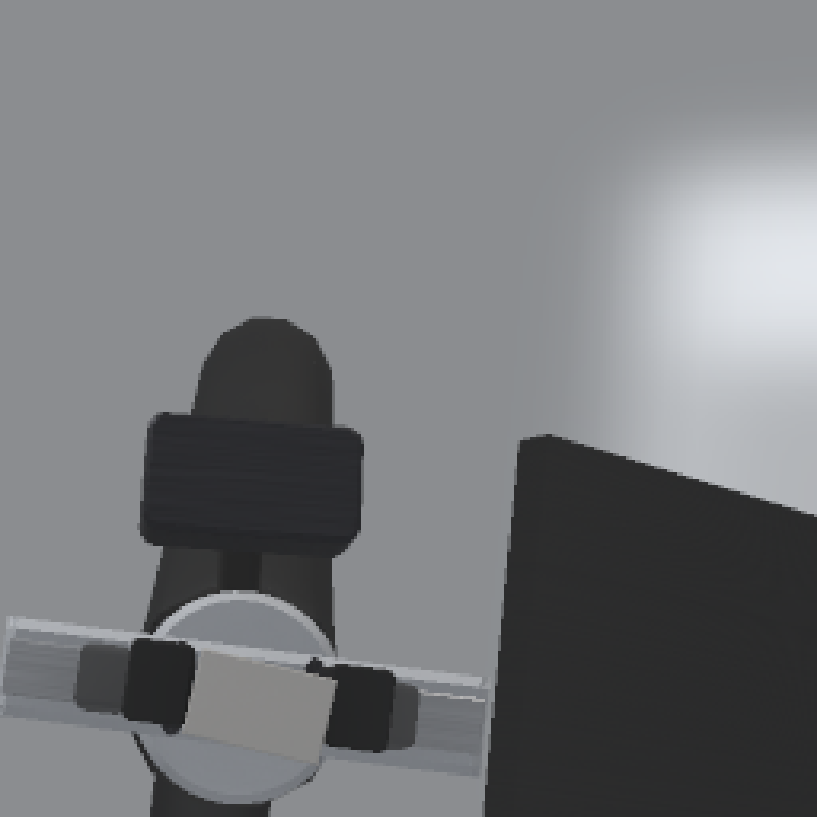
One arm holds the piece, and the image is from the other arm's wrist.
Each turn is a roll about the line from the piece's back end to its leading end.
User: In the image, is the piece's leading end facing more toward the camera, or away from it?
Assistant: Toward

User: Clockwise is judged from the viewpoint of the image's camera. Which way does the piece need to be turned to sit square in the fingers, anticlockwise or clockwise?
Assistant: Anticlockwise
